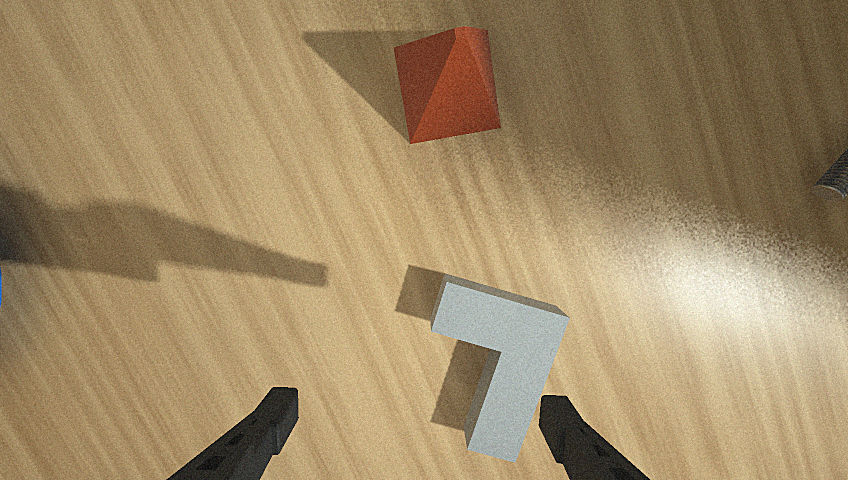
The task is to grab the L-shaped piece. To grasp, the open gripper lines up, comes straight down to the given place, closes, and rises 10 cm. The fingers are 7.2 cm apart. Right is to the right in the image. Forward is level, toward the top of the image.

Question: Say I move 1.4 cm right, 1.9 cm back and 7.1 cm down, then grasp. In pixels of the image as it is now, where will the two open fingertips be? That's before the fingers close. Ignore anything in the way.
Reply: (378, 351) and (518, 355)

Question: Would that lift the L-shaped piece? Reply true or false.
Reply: false

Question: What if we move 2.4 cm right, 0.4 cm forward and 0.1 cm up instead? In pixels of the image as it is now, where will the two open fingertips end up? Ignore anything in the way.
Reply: (379, 393) and (624, 400)

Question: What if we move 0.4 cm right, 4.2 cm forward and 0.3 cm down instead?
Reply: (306, 263) and (556, 270)

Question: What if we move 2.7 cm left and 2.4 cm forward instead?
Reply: (200, 327) and (448, 334)

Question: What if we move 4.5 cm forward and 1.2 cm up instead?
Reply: (271, 263) and (564, 272)
